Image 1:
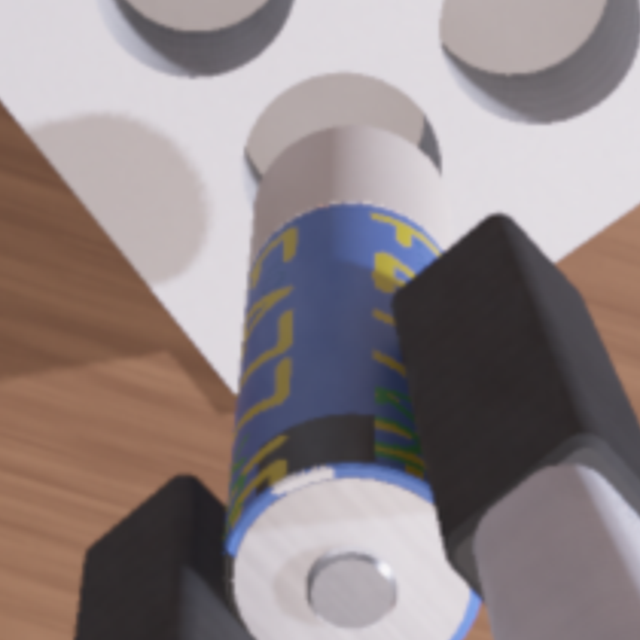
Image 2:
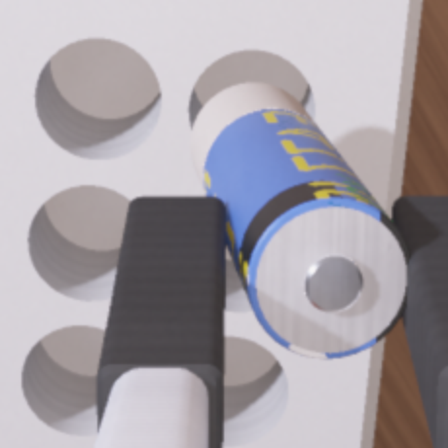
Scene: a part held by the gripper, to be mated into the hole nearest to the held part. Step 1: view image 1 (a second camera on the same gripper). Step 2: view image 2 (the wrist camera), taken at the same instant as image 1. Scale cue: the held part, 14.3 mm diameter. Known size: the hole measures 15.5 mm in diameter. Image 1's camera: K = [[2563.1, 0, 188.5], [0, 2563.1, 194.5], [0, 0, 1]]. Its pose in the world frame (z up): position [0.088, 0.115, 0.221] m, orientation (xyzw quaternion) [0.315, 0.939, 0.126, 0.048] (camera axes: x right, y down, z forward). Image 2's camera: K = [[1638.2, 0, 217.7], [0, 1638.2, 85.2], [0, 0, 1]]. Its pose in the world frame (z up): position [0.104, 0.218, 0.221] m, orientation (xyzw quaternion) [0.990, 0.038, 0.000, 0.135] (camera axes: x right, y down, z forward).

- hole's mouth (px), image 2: (251, 111)
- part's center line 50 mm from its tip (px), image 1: (351, 582)
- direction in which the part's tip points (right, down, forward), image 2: [-0.11, -0.20, 0.97]
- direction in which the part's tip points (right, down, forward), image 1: [0.06, -0.39, 0.92]
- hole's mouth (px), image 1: (341, 169)
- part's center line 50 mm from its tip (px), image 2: (331, 280)
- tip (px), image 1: (351, 215)
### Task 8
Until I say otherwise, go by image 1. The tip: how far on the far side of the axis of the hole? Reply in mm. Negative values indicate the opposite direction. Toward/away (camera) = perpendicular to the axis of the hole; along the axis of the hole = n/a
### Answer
0.0
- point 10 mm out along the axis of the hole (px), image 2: (252, 135)
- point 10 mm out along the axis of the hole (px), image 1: (348, 204)
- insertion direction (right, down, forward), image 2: [0.01, -0.27, 0.96]
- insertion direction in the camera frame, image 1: [0.01, -0.27, 0.96]
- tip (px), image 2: (252, 143)
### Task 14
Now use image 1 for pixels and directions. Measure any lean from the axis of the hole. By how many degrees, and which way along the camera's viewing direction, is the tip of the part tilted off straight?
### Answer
7° toward the camera
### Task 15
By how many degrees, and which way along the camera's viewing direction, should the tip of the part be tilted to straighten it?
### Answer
7° away from the camera
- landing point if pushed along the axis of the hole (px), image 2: (251, 111)
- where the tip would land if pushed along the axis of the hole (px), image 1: (342, 169)
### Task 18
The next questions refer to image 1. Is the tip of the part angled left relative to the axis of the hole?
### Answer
no
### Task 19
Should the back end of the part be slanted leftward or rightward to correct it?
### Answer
It should be slanted rightward.
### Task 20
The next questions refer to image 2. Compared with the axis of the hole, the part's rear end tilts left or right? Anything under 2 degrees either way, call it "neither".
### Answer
right
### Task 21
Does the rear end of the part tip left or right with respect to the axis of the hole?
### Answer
right
